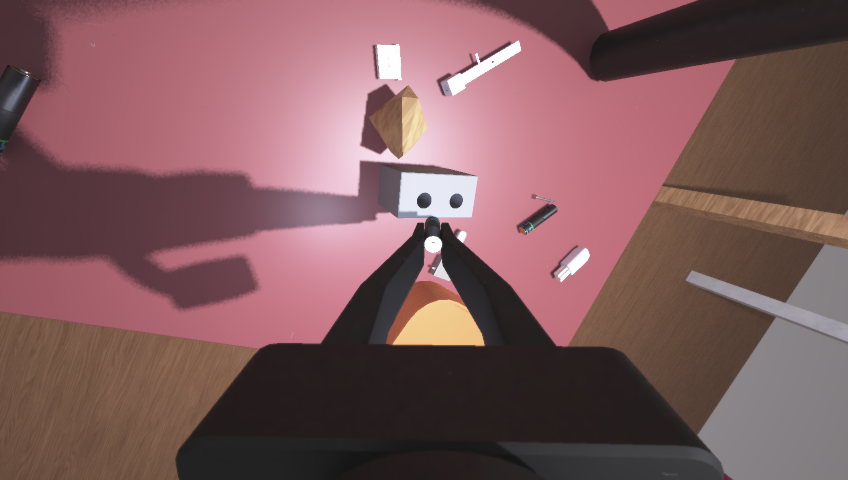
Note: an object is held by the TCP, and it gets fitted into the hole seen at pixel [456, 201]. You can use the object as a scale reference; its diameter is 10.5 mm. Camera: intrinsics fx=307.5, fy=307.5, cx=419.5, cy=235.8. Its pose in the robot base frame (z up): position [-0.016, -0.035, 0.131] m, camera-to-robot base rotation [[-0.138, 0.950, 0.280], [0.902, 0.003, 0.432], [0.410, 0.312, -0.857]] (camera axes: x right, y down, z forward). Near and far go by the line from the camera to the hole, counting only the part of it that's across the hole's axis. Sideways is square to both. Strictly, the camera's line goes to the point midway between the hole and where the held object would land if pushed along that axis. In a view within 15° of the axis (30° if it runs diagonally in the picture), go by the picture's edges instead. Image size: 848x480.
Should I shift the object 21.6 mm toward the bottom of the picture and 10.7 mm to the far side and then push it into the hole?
Not yet. That move goes the wrong way. Tilt the object's rear end 11° toward the top of the picture and 24° to the far side, pivoting on its leading end. Move the object 21.6 mm toward the top of the picture and 10.7 mm to the far side. Then push it straight in.
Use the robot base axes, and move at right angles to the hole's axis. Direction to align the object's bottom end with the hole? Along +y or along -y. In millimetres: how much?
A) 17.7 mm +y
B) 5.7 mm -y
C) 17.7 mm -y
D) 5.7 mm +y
A
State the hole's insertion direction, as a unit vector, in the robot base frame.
[0.00, 0.00, -1.00]
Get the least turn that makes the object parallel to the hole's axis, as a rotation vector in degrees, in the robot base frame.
[-26, -2, 0]
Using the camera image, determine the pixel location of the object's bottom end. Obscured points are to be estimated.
(432, 223)
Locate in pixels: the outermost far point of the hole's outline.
(461, 204)
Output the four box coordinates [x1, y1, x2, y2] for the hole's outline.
[449, 193, 463, 208]
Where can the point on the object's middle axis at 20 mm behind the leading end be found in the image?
(432, 231)
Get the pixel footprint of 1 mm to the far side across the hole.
1.2
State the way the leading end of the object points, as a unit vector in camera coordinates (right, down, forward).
[0.03, -0.32, 0.95]
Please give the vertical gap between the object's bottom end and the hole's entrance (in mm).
2.2 mm
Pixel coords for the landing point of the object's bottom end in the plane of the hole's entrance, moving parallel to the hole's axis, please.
(431, 222)
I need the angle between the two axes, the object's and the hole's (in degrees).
26°
